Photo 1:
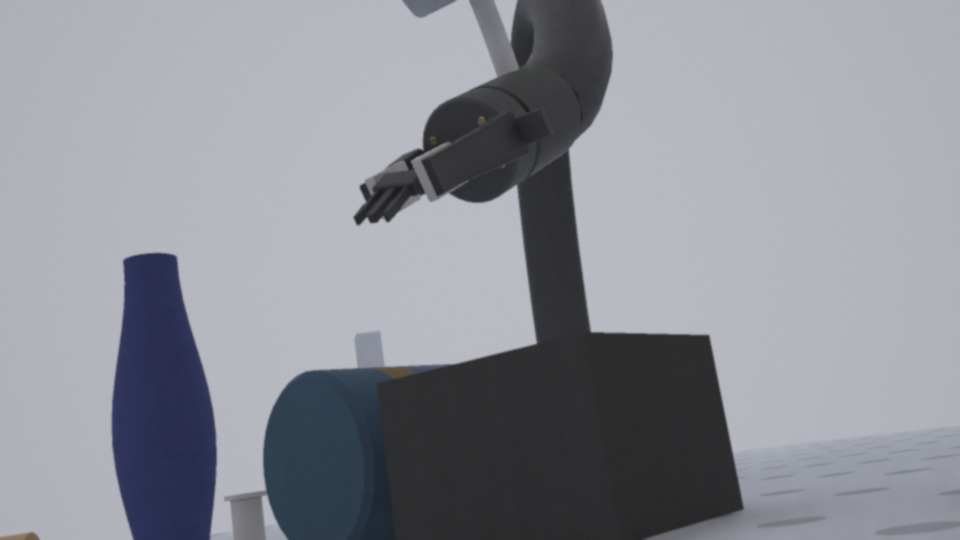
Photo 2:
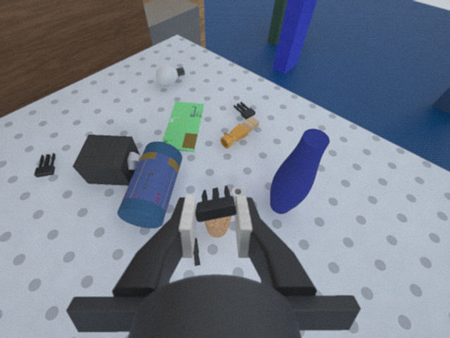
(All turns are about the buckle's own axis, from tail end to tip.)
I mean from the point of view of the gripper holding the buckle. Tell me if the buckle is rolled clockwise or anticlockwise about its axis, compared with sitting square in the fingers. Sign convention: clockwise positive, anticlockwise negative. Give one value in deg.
-12
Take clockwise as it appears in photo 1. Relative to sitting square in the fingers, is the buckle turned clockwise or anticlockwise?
clockwise
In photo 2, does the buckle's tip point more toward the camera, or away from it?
away
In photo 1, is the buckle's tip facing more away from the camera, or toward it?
toward
